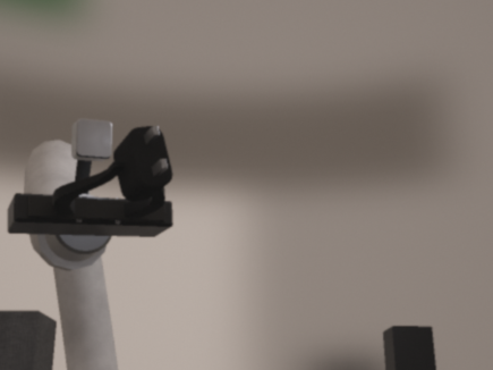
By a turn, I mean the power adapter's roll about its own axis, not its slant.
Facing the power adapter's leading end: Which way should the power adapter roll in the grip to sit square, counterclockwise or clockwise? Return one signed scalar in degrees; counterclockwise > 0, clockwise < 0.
-12

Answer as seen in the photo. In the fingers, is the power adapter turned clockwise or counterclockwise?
Counterclockwise

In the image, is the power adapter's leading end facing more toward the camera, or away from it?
Toward

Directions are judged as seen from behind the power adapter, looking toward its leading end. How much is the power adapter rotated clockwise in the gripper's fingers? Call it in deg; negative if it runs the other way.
12

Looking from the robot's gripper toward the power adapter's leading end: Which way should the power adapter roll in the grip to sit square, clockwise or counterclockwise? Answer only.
Counterclockwise
